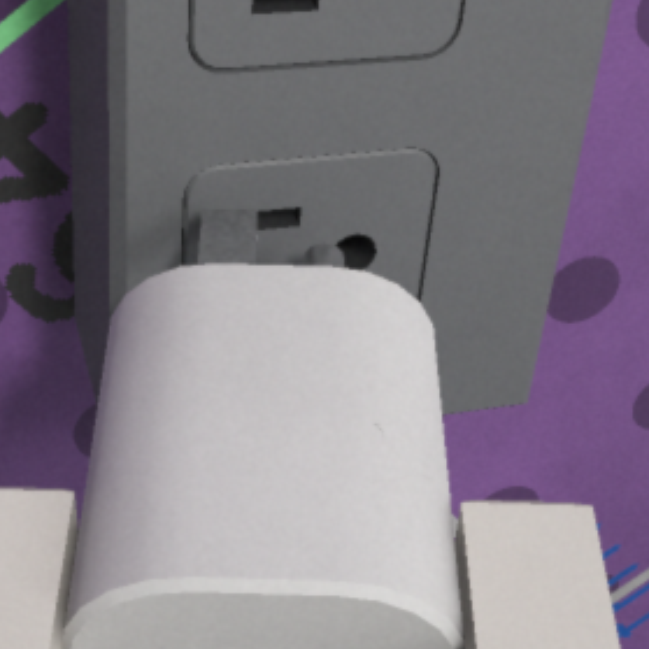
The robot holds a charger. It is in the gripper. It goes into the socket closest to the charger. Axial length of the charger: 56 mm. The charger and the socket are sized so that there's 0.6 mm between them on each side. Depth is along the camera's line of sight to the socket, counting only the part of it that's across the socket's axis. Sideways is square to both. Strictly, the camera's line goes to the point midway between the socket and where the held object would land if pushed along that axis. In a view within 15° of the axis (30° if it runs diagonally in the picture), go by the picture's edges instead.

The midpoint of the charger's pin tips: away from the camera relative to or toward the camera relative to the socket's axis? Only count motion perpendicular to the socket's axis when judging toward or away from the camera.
Toward
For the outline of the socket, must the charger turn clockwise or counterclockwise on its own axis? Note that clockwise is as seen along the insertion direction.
Clockwise
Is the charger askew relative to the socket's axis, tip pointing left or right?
Right
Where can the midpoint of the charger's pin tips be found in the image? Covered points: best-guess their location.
x=273, y=254
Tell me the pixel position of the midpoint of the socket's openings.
x=307, y=259
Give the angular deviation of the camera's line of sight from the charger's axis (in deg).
42°
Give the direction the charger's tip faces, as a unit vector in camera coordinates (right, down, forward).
[0.02, -0.66, 0.75]
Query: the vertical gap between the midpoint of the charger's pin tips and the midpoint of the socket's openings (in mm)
3.1 mm
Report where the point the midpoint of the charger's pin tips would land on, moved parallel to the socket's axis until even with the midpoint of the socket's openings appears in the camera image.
x=266, y=239
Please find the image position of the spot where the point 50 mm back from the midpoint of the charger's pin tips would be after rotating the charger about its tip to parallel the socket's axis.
x=421, y=568
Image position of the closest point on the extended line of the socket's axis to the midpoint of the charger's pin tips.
x=314, y=273
